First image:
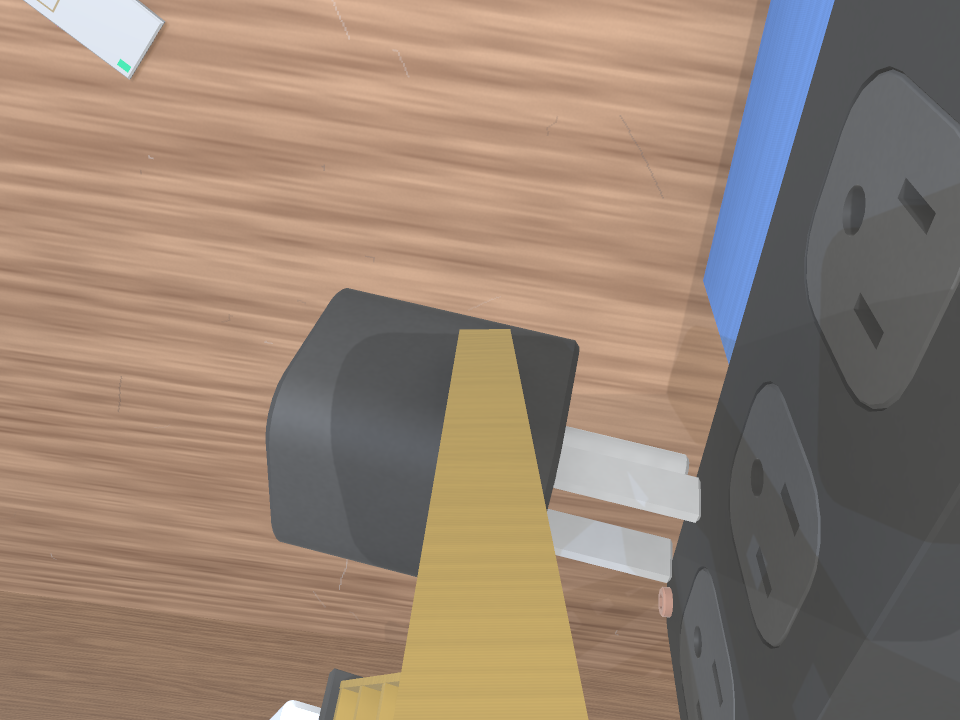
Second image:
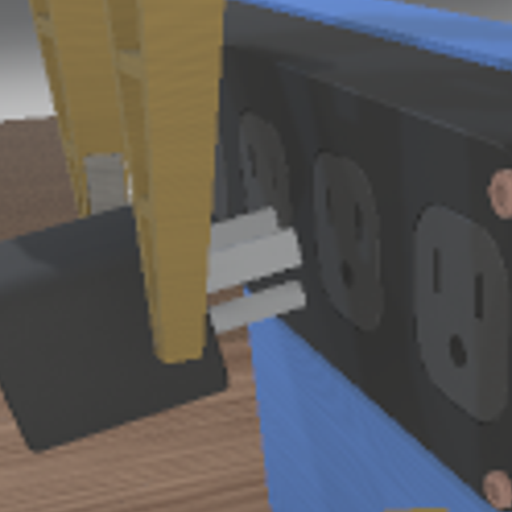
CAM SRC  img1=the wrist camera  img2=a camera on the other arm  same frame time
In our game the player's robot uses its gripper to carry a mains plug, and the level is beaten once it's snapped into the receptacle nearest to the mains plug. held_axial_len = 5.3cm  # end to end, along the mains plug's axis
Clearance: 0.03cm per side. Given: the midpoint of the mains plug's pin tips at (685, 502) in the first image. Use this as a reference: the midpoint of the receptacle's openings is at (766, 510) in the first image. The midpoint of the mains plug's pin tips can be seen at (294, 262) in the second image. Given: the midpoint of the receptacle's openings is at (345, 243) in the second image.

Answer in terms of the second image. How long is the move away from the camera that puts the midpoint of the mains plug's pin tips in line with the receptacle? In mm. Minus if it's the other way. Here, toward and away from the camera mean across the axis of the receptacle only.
0
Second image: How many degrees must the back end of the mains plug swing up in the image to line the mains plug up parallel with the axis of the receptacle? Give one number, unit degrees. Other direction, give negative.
6
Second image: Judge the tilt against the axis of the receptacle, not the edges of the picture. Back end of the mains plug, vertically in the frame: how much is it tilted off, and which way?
6°, down
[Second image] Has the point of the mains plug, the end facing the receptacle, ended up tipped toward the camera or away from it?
Toward the camera
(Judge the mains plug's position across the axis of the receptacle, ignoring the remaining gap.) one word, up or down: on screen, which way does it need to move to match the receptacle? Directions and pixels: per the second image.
up
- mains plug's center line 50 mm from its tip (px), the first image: (332, 416)
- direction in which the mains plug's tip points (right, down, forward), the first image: [0.97, 0.23, -0.08]
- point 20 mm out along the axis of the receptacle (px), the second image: (240, 262)
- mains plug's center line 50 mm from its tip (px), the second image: (15, 348)
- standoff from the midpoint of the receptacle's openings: 10 mm
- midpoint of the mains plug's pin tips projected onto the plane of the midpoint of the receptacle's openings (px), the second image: (347, 252)
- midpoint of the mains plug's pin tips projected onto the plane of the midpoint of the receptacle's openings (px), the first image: (762, 507)
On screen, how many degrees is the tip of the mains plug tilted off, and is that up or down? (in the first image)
10°, down
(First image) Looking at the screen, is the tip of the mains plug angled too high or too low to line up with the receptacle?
Too low
